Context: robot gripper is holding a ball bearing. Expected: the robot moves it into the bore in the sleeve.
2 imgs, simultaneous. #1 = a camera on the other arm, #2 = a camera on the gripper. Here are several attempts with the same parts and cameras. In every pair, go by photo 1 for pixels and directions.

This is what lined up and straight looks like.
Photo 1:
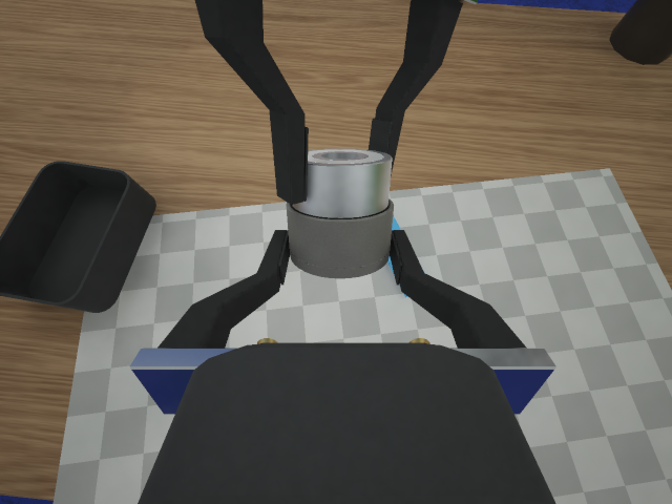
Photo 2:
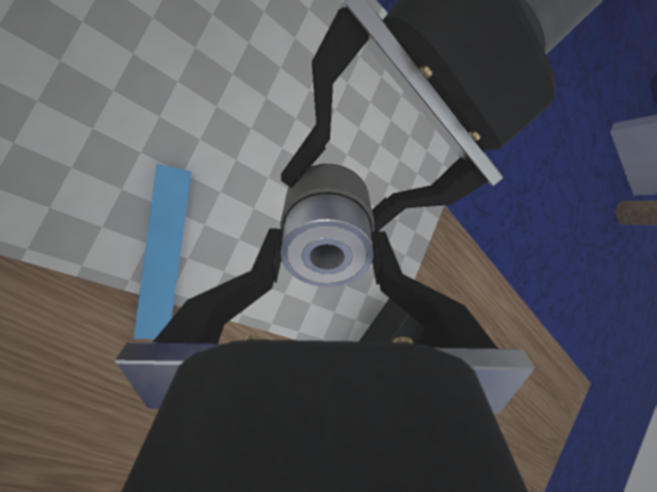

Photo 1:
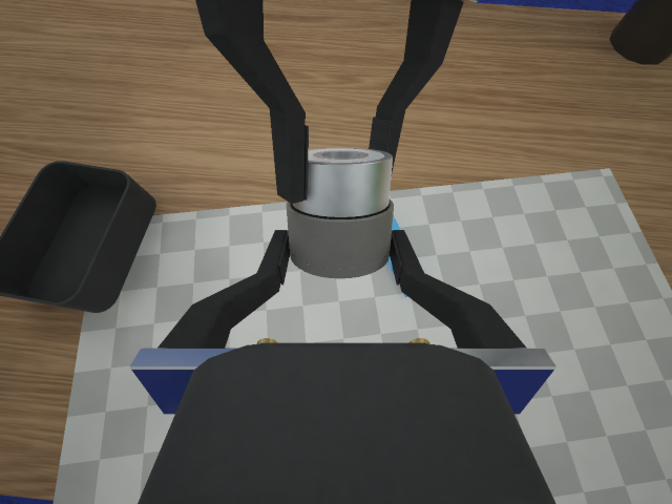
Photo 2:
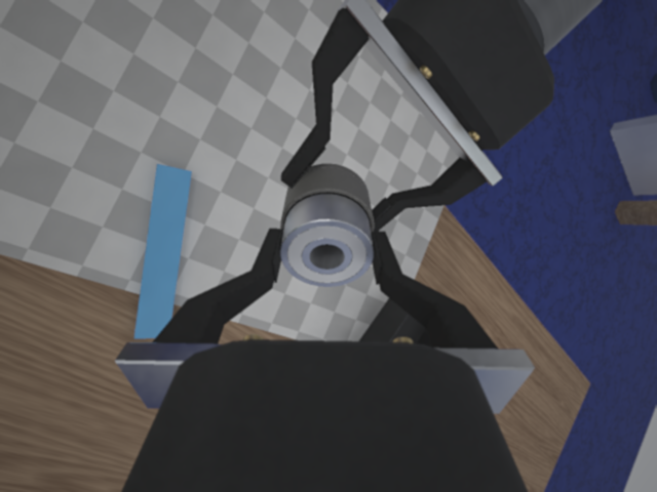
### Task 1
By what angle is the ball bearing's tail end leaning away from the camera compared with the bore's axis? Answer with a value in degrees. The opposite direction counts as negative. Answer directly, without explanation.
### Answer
0
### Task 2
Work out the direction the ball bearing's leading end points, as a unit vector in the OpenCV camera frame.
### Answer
[0.00, 0.89, 0.45]

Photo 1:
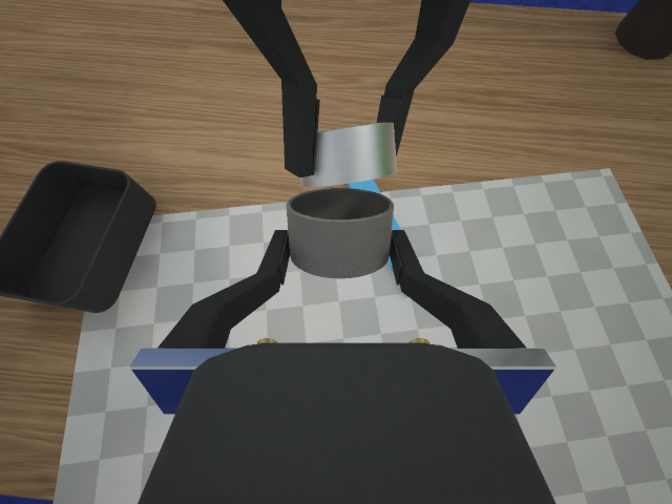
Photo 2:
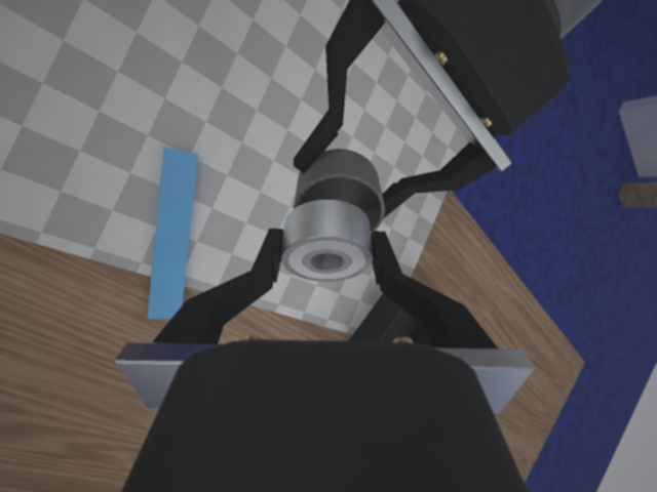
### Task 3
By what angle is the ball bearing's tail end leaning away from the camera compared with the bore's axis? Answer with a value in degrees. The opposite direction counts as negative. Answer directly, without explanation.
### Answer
8
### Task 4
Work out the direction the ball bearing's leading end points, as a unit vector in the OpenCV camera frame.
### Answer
[0.15, 0.94, 0.32]

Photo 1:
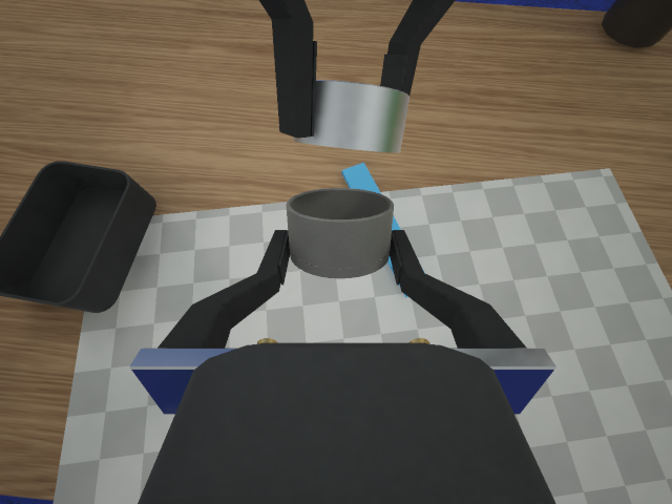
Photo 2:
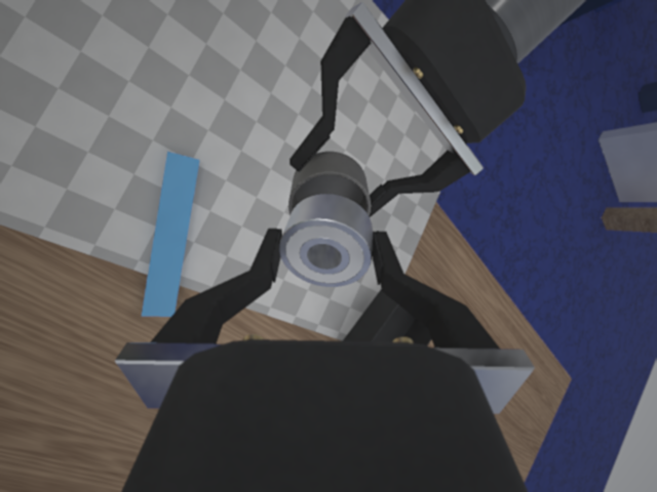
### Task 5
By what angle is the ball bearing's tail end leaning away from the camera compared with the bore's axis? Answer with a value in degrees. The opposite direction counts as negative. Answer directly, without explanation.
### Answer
6
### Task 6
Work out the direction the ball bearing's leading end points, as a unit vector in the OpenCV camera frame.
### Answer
[-0.10, 0.92, 0.37]

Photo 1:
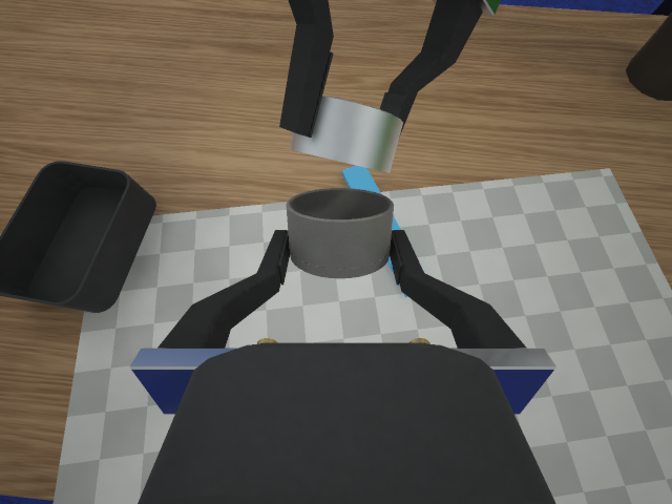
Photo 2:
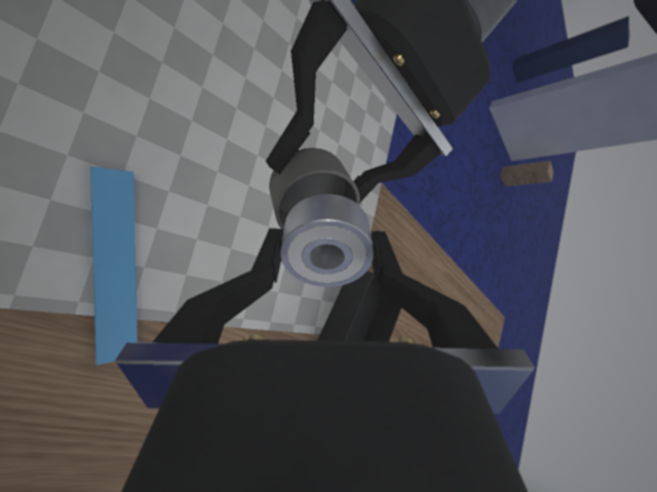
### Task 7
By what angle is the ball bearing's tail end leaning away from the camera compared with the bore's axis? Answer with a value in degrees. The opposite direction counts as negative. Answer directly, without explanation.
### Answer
10
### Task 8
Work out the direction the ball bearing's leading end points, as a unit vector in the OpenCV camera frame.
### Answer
[-0.22, 0.93, 0.29]
